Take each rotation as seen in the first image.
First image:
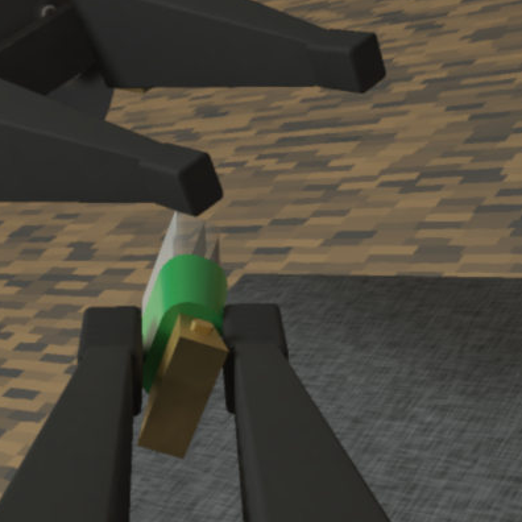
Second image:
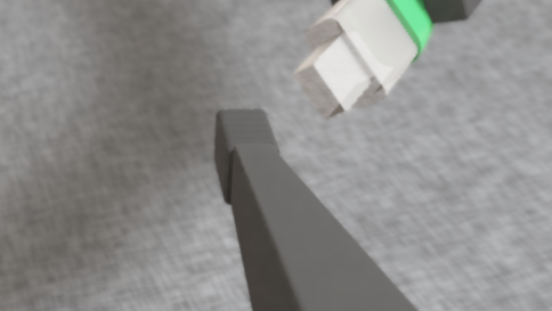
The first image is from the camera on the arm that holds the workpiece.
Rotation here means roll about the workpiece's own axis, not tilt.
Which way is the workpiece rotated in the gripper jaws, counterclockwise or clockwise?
Clockwise
